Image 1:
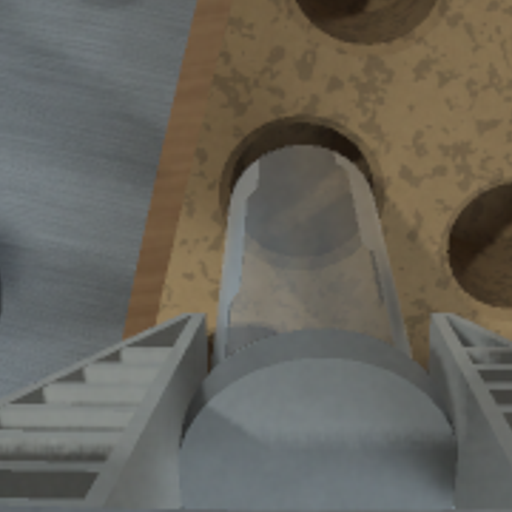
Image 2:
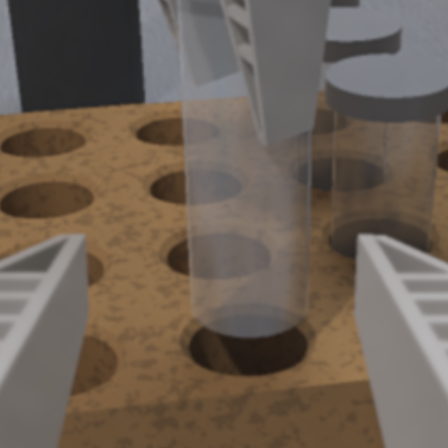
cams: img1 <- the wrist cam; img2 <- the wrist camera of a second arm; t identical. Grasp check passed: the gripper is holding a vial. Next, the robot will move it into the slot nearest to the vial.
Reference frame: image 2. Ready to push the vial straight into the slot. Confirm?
Not yet. Shift the vial 1 mm to the left. Then guide it straight in.
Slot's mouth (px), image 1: [302, 195]
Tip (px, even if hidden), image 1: [302, 212]
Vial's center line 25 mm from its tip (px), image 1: [305, 269]
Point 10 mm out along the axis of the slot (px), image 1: [302, 214]
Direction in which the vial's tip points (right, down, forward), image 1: [-0.04, -0.52, 0.85]
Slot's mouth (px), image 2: [248, 338]
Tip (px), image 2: [250, 309]
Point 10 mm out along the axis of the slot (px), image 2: [247, 301]
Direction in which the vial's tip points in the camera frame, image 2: [0.02, 0.86, 0.51]
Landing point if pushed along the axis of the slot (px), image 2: [250, 337]
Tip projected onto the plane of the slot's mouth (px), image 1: [301, 197]
